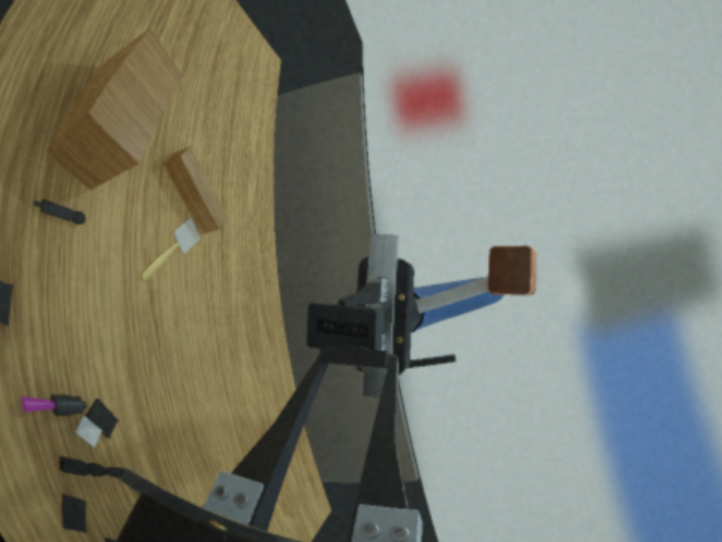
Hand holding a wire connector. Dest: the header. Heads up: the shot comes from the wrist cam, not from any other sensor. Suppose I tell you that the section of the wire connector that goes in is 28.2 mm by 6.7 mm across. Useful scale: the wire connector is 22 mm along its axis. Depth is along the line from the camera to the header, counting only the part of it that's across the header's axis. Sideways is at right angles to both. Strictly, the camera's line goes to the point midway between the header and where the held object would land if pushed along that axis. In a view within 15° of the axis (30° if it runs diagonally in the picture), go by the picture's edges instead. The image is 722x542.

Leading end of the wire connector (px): (368, 360)
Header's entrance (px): (341, 328)
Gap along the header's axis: 10.0 mm
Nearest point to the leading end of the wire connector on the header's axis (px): (334, 329)
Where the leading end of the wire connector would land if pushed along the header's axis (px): (373, 357)

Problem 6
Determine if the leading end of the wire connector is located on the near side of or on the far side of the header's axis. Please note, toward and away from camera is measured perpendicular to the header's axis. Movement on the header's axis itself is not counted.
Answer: Near side

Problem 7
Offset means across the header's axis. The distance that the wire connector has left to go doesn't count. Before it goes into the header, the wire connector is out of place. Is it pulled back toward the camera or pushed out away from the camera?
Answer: Pulled back

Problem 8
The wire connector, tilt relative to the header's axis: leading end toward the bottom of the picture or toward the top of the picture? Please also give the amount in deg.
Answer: 15 deg down

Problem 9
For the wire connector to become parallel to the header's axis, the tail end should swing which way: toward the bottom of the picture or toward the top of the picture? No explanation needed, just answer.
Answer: Down

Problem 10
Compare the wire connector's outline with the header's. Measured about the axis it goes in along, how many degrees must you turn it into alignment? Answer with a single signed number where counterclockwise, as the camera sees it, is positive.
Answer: -3 degrees
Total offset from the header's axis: 21.9 mm
